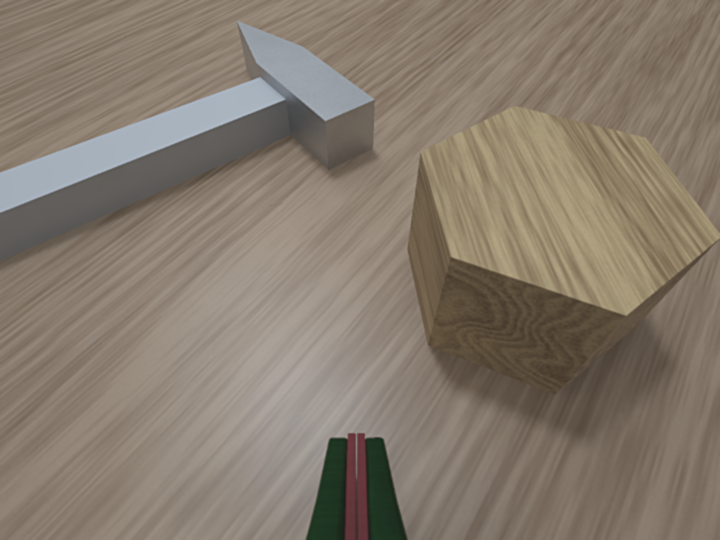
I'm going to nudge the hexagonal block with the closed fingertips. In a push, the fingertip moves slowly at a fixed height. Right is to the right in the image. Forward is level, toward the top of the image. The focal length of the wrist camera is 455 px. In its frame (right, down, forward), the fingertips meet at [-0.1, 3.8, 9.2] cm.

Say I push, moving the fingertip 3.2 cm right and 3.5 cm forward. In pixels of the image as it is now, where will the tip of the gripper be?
[487, 312]

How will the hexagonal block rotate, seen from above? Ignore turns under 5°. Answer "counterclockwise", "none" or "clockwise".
none

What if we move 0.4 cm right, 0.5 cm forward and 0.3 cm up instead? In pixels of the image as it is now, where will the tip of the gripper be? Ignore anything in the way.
[374, 430]
